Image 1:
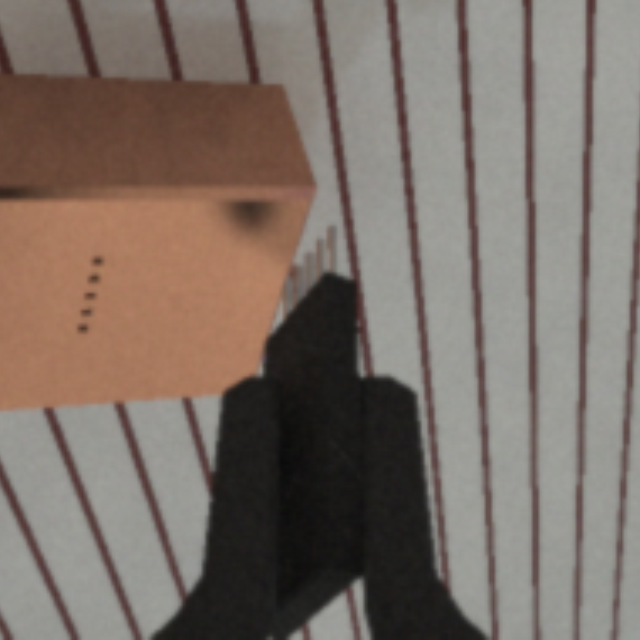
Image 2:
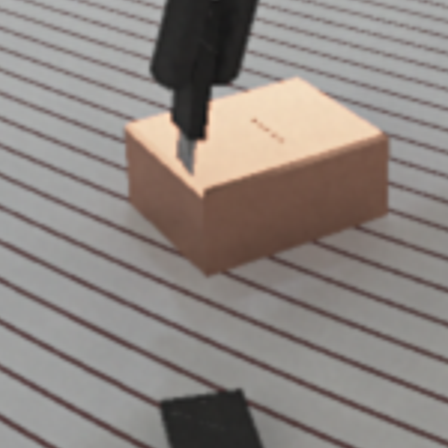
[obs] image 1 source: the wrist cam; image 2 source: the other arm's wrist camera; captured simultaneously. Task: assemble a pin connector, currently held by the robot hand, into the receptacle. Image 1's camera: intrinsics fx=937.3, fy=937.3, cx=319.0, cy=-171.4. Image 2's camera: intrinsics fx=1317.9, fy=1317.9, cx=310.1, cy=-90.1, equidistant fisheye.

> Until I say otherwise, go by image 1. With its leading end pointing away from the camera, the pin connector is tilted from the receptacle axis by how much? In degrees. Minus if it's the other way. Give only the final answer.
-3
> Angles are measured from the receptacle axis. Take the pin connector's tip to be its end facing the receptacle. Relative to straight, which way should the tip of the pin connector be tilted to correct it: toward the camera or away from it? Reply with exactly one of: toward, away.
away
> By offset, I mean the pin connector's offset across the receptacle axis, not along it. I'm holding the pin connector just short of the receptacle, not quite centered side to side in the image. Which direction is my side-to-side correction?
Leftward.
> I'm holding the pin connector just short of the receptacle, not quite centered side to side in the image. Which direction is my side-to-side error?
Rightward.
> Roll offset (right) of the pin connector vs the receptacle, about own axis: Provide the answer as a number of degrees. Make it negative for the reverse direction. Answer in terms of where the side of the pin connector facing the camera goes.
14
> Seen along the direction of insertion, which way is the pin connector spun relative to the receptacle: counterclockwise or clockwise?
It's spun clockwise.
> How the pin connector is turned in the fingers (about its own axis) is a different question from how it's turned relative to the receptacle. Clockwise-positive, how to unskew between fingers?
-29°
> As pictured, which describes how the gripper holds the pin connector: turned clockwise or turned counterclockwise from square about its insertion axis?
It's held turned clockwise from square.
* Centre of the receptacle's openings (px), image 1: x=90, y=296
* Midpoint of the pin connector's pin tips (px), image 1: x=309, y=253
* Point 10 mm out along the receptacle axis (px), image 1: x=94, y=380
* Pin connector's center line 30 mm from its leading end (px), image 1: x=306, y=565
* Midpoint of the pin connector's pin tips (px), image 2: x=184, y=166
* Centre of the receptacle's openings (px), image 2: x=267, y=130
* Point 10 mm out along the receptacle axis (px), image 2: x=266, y=84
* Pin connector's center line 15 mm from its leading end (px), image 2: x=192, y=88
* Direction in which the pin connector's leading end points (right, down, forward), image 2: [-0.11, 0.99, 0.07]
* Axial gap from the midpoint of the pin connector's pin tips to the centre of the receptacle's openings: 2.1 mm
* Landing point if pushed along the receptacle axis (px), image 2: x=184, y=176
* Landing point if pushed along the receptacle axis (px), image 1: x=305, y=238
